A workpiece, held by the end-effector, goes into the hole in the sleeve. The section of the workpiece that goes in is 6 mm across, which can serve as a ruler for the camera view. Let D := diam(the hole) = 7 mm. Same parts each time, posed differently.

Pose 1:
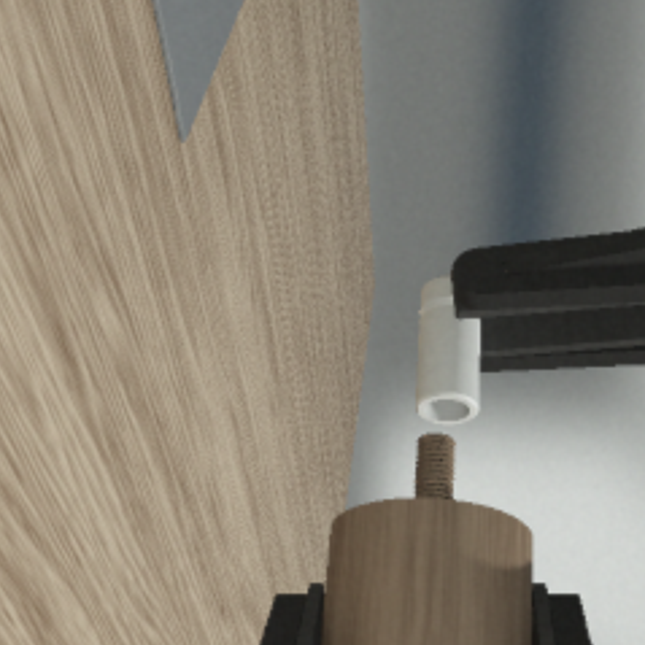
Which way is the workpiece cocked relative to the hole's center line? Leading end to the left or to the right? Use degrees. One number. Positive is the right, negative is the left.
+1
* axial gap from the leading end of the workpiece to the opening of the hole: 4.9 mm

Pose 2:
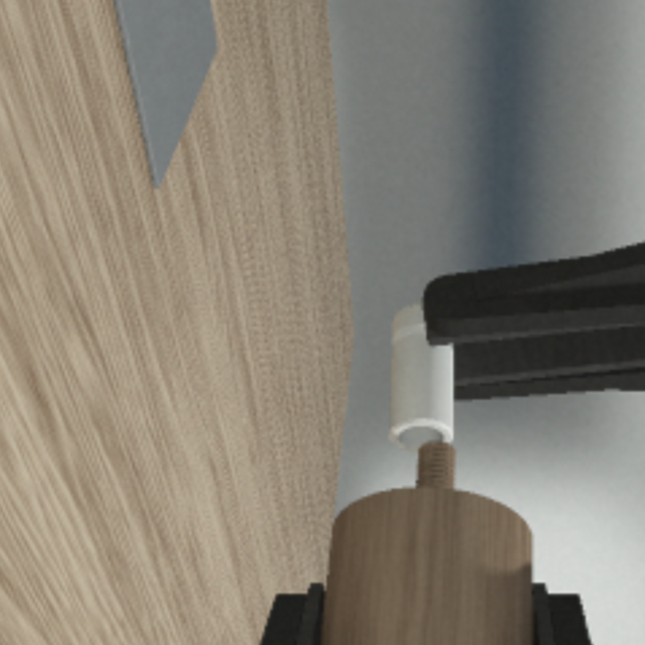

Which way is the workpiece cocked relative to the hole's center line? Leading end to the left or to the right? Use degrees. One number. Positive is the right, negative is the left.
+2
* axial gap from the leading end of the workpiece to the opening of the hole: 0.3 mm

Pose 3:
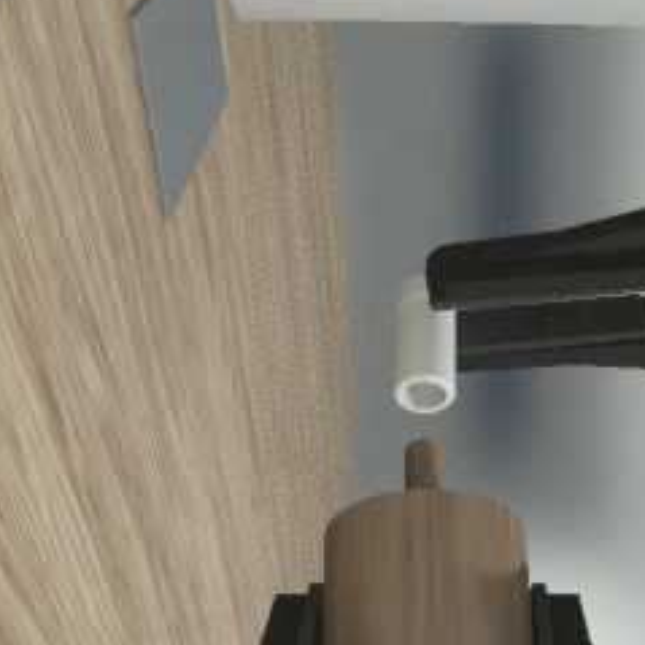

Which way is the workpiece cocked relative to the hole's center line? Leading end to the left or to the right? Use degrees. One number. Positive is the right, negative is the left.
-2
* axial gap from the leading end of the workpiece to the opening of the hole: 9.0 mm

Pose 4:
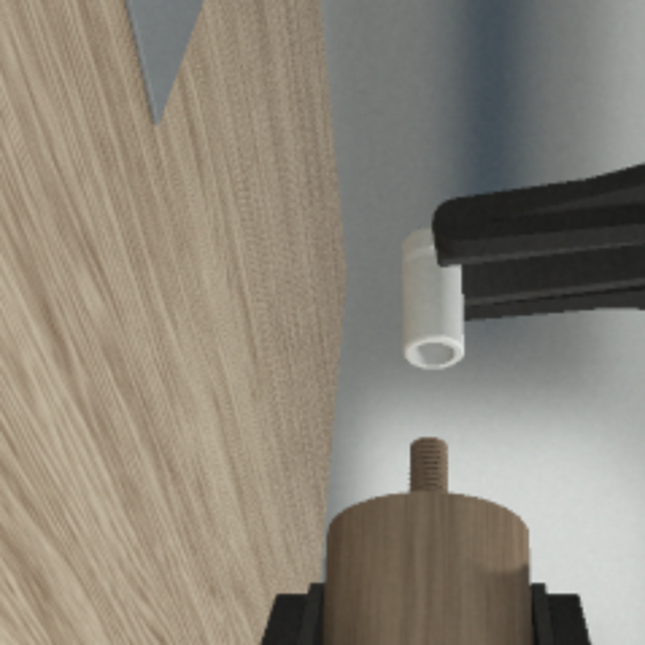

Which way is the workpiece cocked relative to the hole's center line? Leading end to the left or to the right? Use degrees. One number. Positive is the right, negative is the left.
+1
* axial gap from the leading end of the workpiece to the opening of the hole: 15.9 mm

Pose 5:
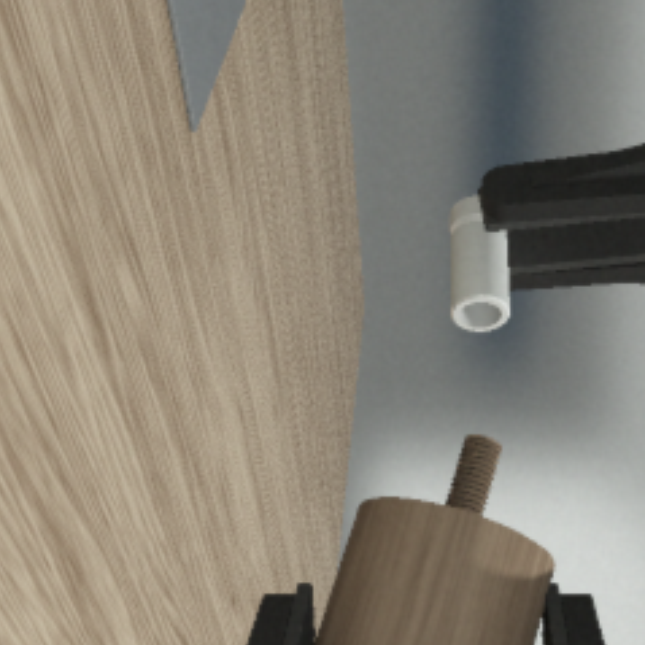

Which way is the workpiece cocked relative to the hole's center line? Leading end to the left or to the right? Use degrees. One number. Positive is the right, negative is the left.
+17
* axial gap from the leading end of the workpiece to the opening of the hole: 24.9 mm

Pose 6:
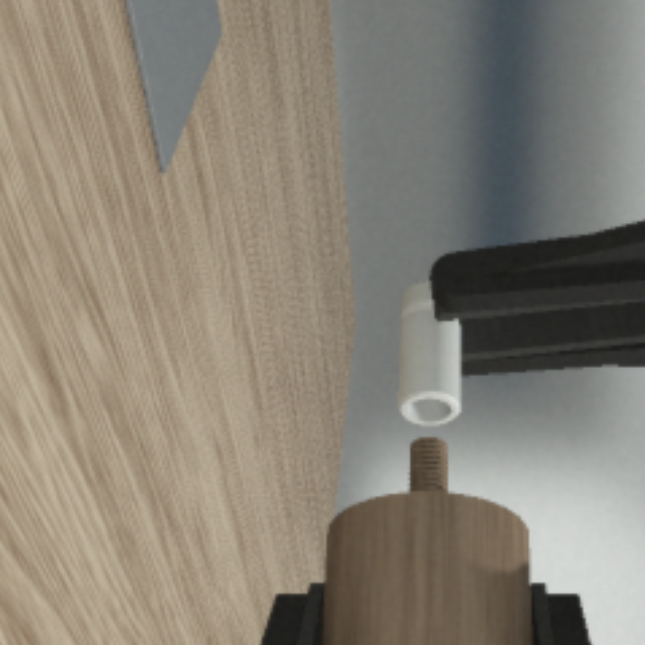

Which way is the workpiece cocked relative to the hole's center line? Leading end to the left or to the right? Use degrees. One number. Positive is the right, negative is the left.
0
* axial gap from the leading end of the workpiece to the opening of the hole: 6.4 mm

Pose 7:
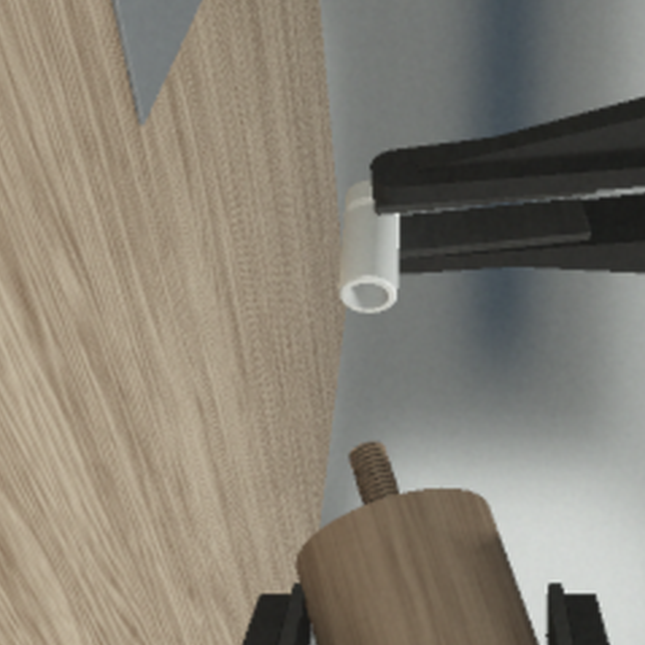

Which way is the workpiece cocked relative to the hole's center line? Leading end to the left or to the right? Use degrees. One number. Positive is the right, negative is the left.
-18
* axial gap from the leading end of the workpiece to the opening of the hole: 29.0 mm

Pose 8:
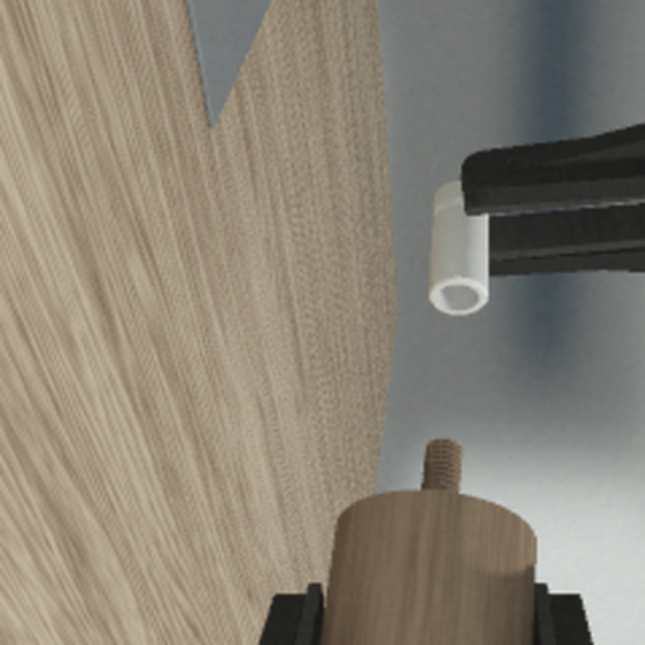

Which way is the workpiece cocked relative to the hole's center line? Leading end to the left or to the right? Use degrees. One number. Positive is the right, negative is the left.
+3
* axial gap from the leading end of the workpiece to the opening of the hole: 26.3 mm
